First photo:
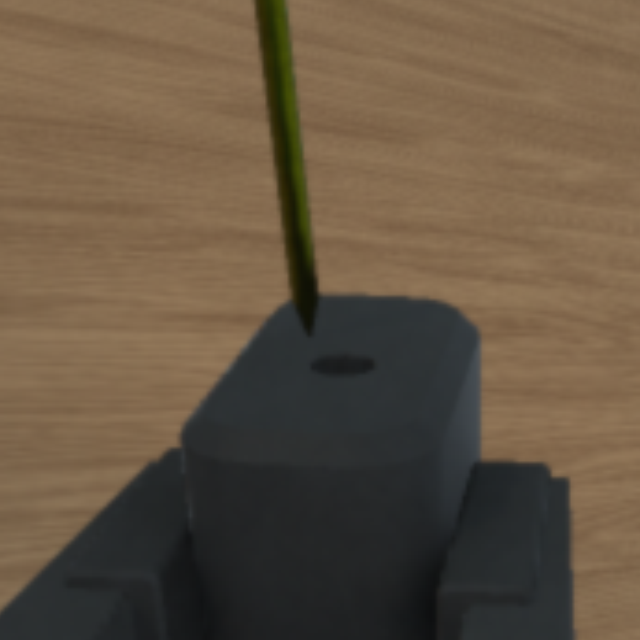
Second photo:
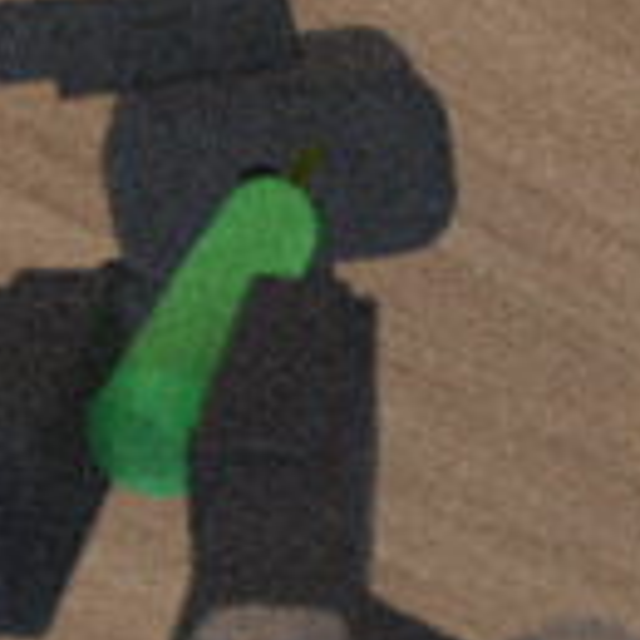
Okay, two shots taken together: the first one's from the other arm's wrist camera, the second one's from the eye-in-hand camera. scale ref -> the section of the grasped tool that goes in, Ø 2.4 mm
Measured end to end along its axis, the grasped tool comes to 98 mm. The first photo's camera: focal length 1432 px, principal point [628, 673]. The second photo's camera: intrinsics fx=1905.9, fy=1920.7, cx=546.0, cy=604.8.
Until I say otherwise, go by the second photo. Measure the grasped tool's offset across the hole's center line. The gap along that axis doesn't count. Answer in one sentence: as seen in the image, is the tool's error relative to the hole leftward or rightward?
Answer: Its error is rightward.

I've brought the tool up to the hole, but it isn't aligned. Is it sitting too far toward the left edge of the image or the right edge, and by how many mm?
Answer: The right edge, 6.0 mm

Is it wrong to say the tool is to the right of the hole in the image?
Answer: No

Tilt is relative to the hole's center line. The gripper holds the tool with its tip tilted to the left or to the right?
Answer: The tip is tilted to the right.

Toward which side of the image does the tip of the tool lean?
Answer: Right

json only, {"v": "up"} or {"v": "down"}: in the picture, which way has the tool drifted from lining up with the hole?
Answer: {"v": "up"}
